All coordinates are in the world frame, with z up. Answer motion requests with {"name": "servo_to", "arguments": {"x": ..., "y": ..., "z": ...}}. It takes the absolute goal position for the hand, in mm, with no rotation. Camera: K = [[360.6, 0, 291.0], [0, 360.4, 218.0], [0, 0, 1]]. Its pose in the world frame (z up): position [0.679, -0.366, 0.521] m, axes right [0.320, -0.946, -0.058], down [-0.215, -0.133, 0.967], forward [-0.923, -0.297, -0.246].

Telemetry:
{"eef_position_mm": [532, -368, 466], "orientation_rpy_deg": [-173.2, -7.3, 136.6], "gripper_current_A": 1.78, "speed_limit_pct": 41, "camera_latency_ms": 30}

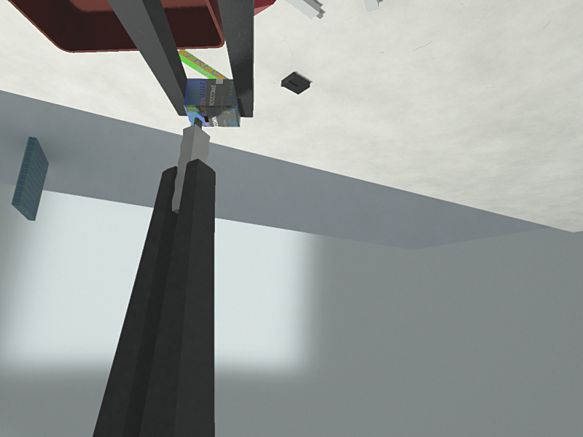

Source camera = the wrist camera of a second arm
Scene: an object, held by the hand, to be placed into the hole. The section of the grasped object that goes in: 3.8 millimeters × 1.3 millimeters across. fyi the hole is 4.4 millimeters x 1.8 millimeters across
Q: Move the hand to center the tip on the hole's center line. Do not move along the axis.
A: {"name": "servo_to", "arguments": {"x": 531, "y": -371, "z": 466}}

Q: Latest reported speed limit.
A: 41%

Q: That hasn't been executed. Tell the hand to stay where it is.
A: {"name": "servo_to", "arguments": {"x": 532, "y": -368, "z": 466}}
